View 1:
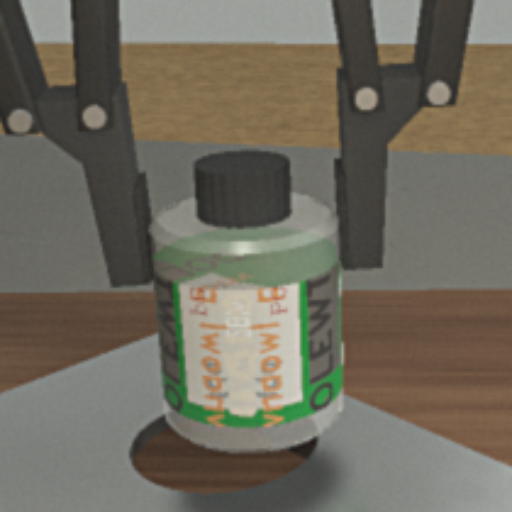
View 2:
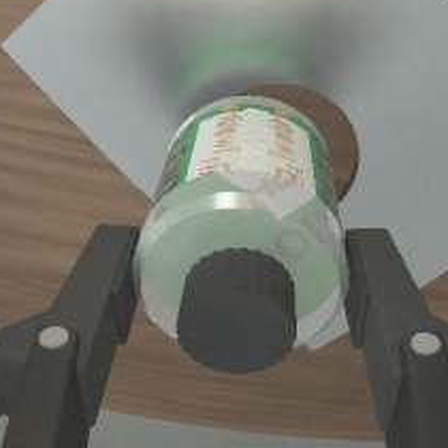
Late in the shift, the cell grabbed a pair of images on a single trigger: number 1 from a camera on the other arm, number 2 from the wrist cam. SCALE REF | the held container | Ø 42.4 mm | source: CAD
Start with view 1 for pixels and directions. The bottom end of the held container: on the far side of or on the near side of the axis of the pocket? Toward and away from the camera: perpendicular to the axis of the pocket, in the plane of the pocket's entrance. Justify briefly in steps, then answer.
View 1: leading end at (254, 411), pocket at (224, 441)
View 2: leading end at (248, 167), pocket at (277, 161)
Let g be the gap along the axis, d the offset away from view 1's camera, and s the offset to the right in view 1
s ≈ 8.0 mm
In view 1 it looks 6.0 mm out along the axis: 0.87 g + 0.49 d - 0.01 s = 6.0
In view 2 it looks 0.8 mm out along the axis: 0.47 g + 0.88 d - 0.05 s = 0.8
Solving: g = 8.9 mm, d = -3.4 mm
=> Near side
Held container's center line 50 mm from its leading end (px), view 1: (244, 212)
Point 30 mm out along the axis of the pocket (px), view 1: (212, 329)
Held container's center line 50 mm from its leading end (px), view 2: (239, 292)
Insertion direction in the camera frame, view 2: [0.05, -0.38, 0.92]
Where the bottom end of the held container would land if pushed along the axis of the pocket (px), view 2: (248, 152)
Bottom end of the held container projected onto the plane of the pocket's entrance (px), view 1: (257, 444)
